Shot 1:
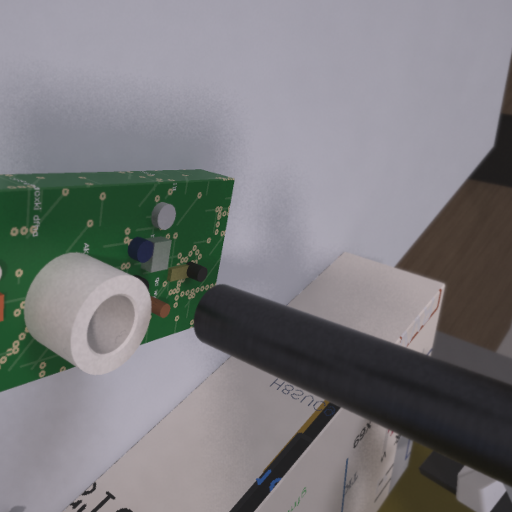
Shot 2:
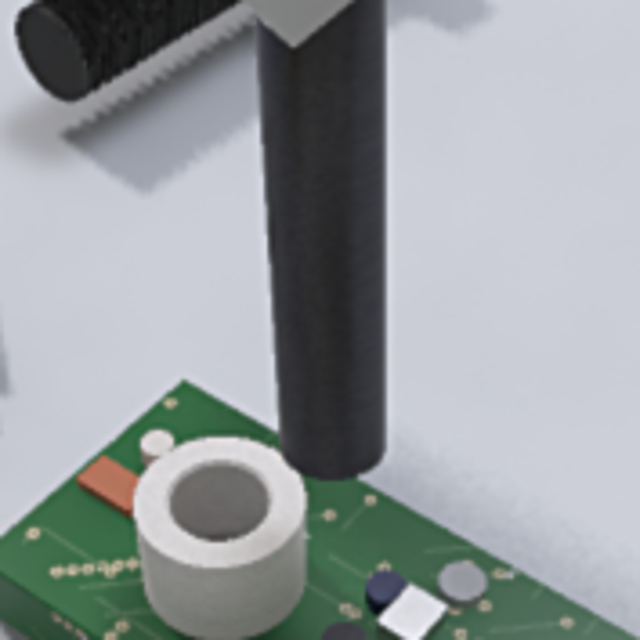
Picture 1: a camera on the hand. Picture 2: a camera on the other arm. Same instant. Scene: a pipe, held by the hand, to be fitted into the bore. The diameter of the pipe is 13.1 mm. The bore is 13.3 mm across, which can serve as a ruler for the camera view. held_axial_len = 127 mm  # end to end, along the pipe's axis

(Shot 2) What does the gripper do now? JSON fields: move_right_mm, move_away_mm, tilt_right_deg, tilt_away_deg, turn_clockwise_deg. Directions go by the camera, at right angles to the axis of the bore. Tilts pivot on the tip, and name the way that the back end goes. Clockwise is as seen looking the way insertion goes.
{"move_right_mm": -14.6, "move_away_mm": 5.0, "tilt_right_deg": 1, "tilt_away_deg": -8, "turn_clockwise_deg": 0}
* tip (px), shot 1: (216, 314)
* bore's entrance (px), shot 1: (113, 325)
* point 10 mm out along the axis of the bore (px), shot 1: (146, 344)
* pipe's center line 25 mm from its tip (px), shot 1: (317, 355)
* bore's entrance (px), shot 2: (219, 500)
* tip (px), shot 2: (333, 445)
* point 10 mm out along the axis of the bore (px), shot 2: (215, 448)
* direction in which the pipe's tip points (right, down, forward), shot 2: [0.02, 0.74, 0.68]
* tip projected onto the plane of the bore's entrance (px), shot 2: (332, 525)
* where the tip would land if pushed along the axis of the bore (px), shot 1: (163, 289)
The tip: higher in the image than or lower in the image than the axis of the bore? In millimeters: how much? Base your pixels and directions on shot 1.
higher, 11.9 mm
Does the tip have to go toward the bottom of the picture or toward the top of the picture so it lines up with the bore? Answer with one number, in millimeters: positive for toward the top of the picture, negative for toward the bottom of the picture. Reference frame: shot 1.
-11.9
